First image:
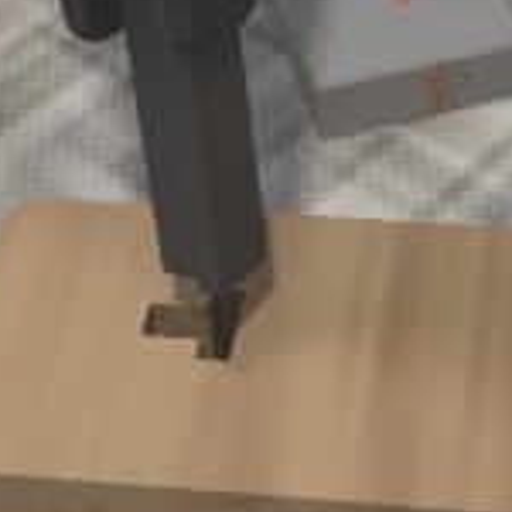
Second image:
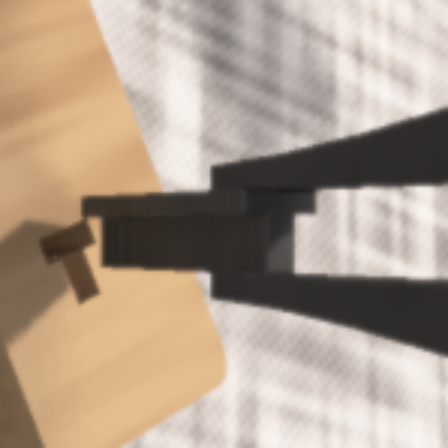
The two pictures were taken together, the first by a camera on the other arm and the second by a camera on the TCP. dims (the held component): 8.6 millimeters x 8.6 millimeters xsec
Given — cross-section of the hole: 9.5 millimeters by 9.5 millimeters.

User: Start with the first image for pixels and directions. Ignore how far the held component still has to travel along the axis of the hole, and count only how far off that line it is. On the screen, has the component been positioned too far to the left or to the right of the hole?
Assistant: It has been positioned too far to the right.
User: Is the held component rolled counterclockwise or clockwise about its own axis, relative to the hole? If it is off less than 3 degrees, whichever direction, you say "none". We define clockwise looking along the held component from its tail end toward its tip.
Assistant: Clockwise
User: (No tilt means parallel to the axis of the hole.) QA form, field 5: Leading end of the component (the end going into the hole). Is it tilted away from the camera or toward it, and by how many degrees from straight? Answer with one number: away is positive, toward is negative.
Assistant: -21°
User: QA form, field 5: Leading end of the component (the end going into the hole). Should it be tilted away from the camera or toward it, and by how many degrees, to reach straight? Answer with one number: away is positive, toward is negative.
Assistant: 21°
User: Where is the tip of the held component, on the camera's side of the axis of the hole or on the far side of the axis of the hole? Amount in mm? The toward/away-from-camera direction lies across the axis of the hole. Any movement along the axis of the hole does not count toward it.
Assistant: 0.7 mm to the camera's side
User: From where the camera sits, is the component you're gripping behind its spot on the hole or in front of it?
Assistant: In front
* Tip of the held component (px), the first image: [209, 272]
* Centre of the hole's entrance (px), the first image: [191, 322]
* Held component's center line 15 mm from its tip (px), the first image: [188, 131]
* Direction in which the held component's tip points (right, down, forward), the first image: [0.08, 0.89, 0.44]
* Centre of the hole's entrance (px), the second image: [76, 264]
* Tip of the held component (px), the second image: [112, 232]
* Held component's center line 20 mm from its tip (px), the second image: [204, 232]
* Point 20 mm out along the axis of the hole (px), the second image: [199, 230]
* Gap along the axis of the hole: 7.6 mm
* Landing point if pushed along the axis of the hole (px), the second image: [68, 244]
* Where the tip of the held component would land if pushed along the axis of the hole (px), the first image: [217, 323]
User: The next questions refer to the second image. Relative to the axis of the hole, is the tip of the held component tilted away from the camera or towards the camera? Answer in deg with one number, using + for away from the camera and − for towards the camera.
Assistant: 20
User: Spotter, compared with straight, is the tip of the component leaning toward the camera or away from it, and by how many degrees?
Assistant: Away from the camera, 20°
